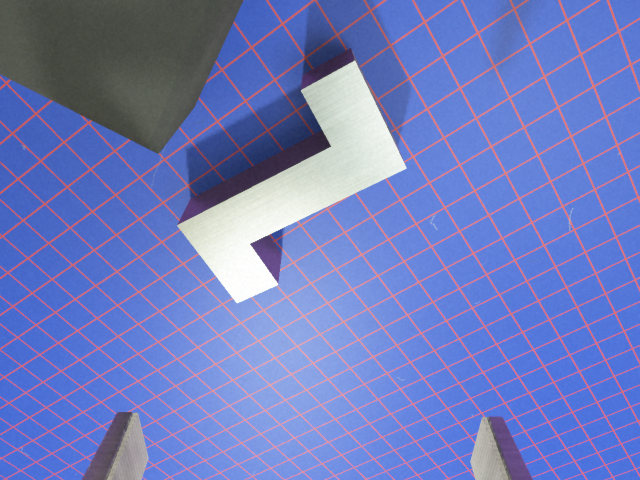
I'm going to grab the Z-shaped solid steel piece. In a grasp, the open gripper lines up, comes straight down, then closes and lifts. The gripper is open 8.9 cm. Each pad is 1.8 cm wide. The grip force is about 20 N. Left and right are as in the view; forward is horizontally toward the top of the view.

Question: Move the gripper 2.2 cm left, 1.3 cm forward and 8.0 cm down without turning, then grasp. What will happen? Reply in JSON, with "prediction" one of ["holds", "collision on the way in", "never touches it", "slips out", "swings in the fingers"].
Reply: {"prediction": "holds"}
